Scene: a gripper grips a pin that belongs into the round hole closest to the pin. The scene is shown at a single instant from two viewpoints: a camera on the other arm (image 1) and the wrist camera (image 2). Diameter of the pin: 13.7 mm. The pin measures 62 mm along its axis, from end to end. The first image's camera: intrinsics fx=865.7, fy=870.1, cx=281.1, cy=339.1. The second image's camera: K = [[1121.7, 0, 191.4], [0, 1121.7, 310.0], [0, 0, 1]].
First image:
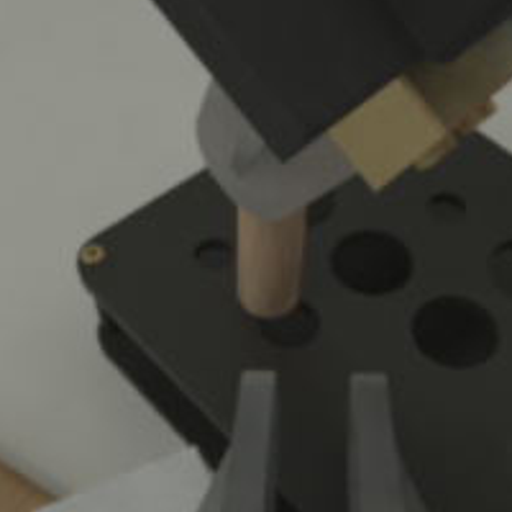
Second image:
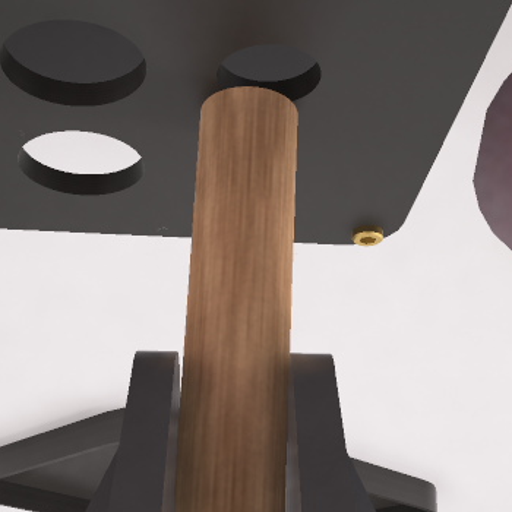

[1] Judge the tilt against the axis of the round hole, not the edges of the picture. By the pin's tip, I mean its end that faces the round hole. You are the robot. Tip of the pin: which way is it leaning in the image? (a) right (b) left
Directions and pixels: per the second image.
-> a
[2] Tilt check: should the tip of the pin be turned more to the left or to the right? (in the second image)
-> left
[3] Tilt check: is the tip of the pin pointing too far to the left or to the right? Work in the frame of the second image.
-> right
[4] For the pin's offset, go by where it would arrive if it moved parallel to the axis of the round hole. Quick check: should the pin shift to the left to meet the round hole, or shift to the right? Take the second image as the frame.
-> It should shift to the right.
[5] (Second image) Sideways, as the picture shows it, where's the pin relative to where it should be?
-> Too far left
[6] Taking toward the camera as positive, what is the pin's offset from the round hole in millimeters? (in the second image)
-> -8.7 mm
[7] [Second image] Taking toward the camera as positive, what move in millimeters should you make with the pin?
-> 8.7 mm
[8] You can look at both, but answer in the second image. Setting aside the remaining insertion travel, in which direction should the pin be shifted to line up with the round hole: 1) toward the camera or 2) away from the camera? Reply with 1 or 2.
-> 1
